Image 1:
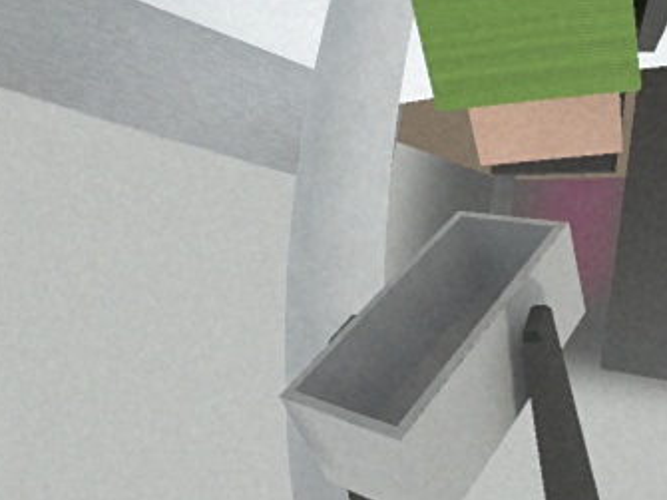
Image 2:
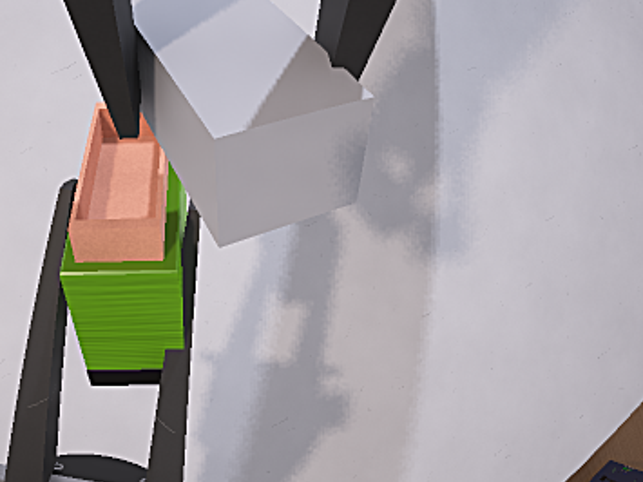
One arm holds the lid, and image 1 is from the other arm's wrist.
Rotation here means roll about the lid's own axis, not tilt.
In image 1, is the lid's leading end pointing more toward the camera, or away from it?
Toward

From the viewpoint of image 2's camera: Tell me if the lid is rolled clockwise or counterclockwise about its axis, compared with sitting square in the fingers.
Counterclockwise

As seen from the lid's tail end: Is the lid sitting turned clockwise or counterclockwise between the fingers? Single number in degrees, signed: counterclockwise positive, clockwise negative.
21.6
